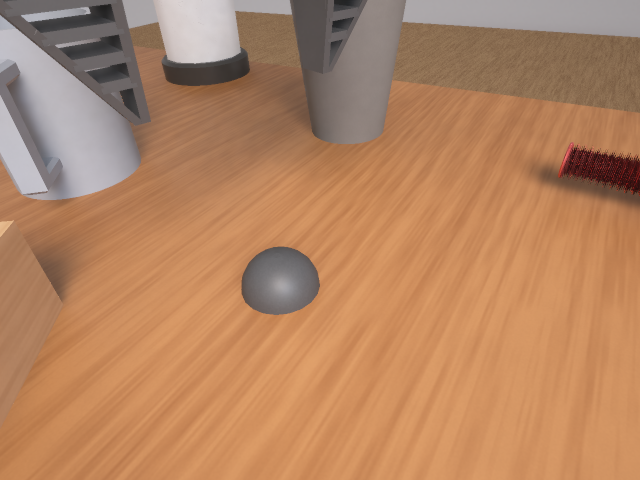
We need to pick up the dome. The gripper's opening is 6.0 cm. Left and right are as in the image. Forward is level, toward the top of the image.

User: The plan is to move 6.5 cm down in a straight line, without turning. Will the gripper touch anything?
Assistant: No.
